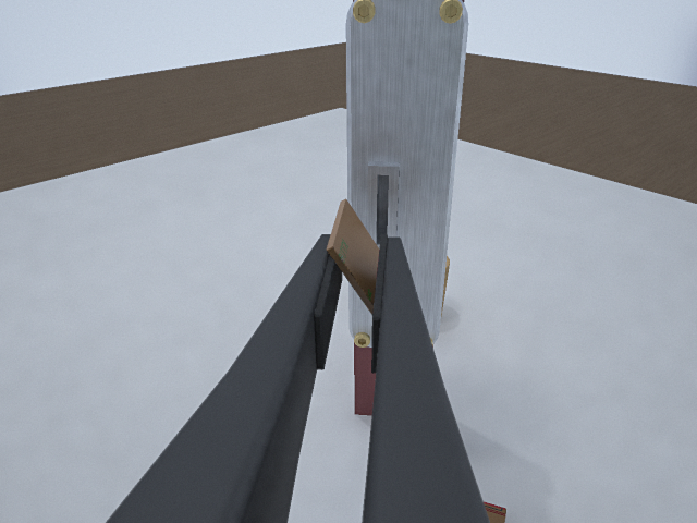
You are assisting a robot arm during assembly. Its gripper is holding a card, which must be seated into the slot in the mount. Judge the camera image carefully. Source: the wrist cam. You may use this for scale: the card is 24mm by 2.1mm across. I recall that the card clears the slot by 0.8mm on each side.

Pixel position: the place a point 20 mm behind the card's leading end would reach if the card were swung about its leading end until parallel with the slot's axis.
[358, 262]
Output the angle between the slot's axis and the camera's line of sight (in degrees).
25
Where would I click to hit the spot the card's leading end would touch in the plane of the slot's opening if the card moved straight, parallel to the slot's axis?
[366, 212]
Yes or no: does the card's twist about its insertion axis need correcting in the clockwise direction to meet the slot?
Yes
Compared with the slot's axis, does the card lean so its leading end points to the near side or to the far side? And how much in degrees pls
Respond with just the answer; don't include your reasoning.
1° to the far side
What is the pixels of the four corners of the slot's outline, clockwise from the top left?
[377, 175], [388, 175], [386, 244], [376, 244]
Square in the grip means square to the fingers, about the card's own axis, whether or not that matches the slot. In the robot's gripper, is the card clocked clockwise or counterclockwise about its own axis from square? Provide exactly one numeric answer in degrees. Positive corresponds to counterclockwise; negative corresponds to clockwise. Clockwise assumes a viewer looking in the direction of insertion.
32
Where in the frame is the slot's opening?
[382, 211]
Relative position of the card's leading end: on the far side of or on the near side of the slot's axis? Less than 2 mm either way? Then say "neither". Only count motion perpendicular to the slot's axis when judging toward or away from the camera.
neither
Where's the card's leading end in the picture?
[363, 230]
